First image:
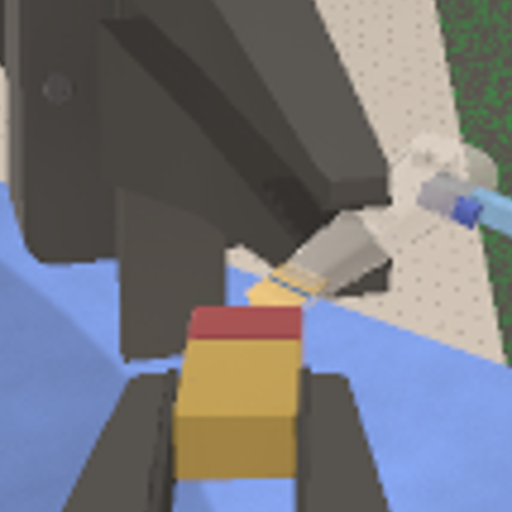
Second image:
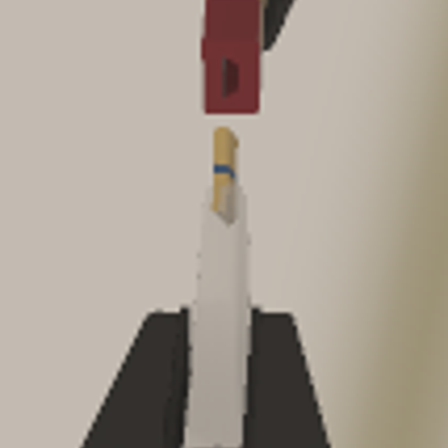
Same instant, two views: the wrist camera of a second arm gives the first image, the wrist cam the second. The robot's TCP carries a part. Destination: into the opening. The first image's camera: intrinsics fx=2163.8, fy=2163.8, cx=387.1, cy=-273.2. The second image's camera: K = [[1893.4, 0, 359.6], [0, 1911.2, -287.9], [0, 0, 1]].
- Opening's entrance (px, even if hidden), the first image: (248, 338)
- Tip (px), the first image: (265, 308)
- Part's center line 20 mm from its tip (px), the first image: (349, 246)
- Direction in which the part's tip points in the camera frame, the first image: [-0.42, 0.11, -0.90]
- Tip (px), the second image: (227, 133)
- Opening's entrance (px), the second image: (230, 77)
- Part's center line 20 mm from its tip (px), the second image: (222, 312)
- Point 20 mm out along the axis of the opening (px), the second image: (221, 205)
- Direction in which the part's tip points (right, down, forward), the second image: [-0.01, -0.84, 0.54]
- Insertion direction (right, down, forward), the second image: [-0.01, -0.52, 0.85]
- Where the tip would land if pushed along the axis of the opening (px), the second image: (230, 87)
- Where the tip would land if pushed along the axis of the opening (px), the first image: (262, 337)
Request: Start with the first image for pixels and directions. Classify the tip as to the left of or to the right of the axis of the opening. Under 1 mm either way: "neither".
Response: Right
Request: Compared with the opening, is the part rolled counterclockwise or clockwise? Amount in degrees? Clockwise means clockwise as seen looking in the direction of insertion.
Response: Counterclockwise, 15 degrees
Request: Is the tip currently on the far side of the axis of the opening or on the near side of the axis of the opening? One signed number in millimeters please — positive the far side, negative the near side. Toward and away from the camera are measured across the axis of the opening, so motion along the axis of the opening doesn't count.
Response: -0.2
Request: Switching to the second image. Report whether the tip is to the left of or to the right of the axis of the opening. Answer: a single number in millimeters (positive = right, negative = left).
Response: 0.1
